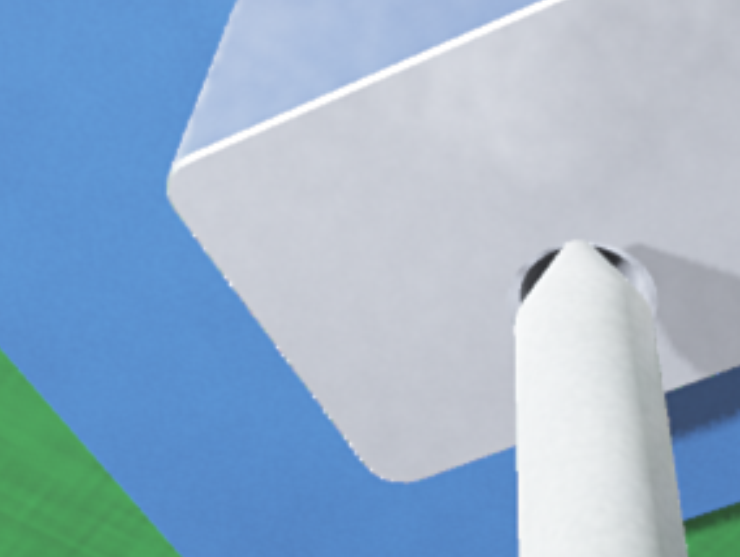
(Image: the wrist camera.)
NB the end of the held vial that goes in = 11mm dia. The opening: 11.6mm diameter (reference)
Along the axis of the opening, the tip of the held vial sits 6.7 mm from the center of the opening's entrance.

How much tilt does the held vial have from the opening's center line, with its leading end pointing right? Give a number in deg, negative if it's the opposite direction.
-1

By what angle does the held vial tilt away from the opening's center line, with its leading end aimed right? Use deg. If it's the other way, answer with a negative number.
-1

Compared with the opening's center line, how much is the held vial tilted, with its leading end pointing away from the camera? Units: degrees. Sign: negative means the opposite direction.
0

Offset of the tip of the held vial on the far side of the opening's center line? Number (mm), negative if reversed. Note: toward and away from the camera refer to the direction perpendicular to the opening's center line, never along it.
-11

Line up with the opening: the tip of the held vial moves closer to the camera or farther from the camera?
farther
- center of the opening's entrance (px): x=582, y=303
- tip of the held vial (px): x=578, y=253
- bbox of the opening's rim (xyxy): [519, 253, 644, 351]
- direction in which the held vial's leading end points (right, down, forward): [-0.02, -0.54, 0.84]
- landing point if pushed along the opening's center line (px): x=576, y=208
